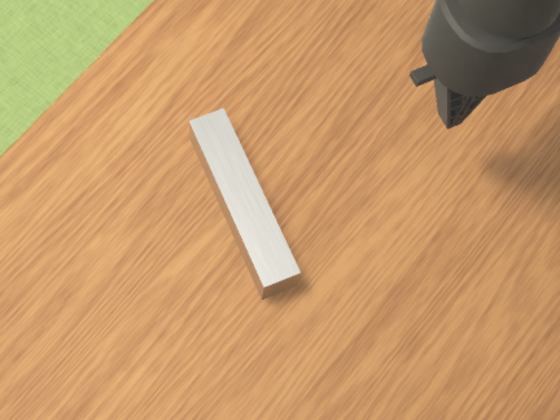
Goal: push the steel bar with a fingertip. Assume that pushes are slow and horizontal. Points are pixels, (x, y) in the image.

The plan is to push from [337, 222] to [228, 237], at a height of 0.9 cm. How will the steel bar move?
It slides, and turns clockwise by about 30° (seen from above).
